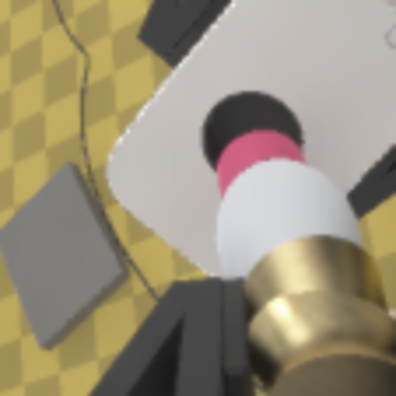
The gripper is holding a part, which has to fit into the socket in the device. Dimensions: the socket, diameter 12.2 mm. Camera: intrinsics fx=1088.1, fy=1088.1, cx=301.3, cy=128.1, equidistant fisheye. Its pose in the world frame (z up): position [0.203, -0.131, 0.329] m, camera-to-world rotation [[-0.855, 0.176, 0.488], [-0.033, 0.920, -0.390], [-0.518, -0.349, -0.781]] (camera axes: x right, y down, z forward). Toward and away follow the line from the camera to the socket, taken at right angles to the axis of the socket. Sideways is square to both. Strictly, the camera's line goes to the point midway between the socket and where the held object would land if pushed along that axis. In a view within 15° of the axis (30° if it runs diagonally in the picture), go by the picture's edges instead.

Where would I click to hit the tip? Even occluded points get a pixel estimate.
(260, 170)
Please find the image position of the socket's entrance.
(252, 140)
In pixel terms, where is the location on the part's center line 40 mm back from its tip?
(334, 354)
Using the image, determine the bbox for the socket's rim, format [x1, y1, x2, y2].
[205, 95, 299, 185]
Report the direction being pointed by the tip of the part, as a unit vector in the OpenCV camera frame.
[-0.20, -0.38, 0.90]
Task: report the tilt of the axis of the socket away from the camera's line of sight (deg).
21°
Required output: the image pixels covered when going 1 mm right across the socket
7.9
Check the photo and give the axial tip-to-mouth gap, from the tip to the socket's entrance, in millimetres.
4.9 mm
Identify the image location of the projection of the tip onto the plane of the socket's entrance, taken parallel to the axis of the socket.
(265, 156)
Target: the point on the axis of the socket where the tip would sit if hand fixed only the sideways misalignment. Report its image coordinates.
(246, 153)
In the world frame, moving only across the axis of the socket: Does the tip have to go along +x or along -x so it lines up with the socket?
+x
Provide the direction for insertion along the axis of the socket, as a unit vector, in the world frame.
[0.32, -0.66, -0.68]
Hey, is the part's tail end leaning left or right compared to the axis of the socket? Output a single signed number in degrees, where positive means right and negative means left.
+17
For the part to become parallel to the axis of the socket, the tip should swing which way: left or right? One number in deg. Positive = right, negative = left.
+17
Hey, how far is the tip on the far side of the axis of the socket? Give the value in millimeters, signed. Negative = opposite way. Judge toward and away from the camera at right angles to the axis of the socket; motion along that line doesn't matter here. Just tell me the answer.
+1.4
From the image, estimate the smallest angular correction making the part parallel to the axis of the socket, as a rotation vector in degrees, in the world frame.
[10, 13, -8]
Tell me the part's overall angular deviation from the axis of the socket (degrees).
18°
